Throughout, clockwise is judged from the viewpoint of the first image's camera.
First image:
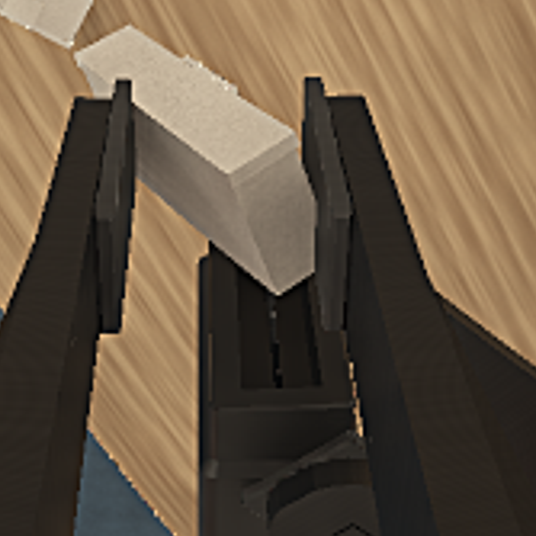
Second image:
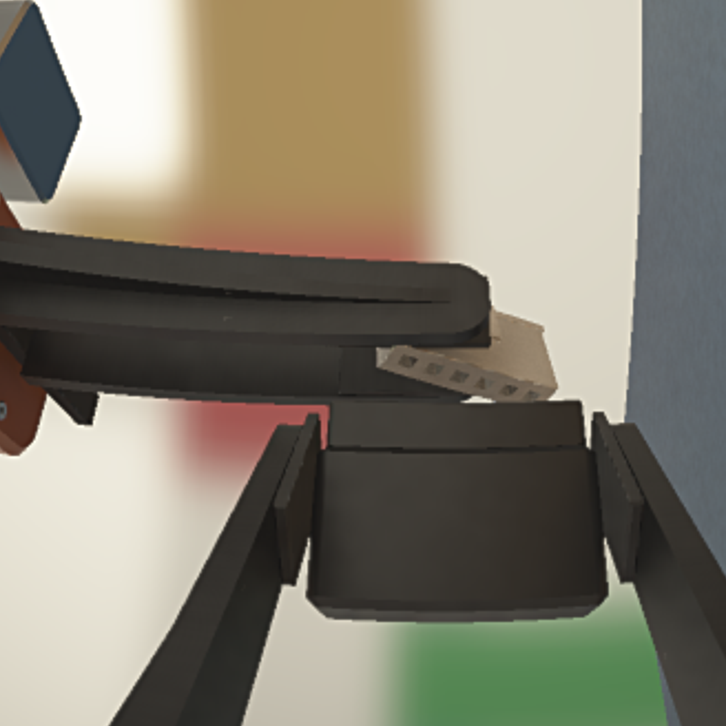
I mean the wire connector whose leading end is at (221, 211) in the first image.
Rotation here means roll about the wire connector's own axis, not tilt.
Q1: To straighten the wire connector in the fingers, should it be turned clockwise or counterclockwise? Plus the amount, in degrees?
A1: clockwise, 31°
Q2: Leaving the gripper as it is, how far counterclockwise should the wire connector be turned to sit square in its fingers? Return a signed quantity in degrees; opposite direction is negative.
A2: -31
